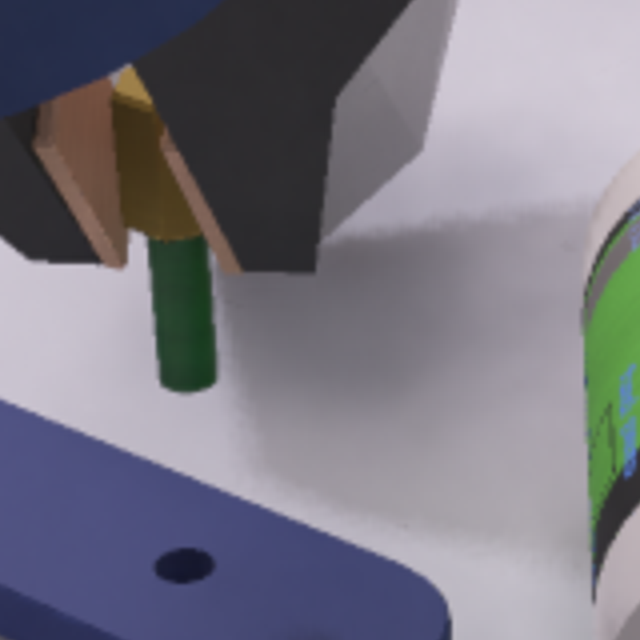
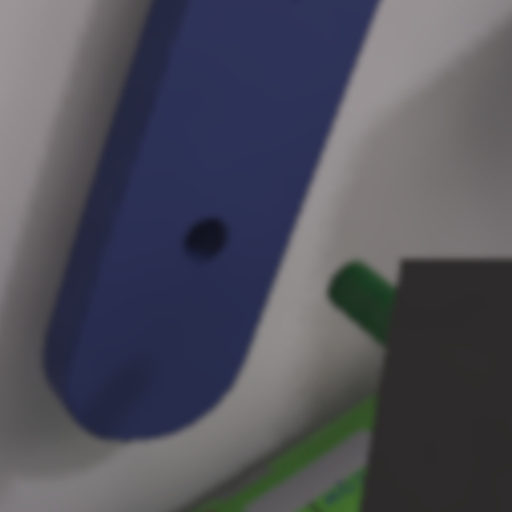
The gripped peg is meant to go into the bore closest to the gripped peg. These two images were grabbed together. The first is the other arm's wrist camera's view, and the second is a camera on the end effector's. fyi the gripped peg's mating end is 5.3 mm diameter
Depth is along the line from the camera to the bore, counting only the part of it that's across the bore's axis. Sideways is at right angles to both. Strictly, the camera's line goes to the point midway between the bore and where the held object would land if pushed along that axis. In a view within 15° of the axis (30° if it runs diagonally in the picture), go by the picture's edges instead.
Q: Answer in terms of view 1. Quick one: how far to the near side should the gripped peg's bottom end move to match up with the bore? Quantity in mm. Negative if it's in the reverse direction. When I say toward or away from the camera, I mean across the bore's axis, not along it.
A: 7
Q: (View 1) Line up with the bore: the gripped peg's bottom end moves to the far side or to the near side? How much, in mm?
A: 7 mm to the near side
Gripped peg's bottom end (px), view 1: [188, 377]
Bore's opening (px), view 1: [184, 565]
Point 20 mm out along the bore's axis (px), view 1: [167, 373]
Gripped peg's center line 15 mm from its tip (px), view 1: [176, 226]
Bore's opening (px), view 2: [205, 240]
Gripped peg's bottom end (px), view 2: [348, 283]
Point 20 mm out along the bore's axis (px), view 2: [315, 342]
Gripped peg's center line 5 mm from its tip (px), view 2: [379, 308]
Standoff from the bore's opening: 15 mm
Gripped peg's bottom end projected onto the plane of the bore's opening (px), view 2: [265, 213]
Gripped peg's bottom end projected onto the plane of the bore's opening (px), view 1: [200, 519]
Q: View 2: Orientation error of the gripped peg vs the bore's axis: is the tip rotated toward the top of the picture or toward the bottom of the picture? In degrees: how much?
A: 0.0°
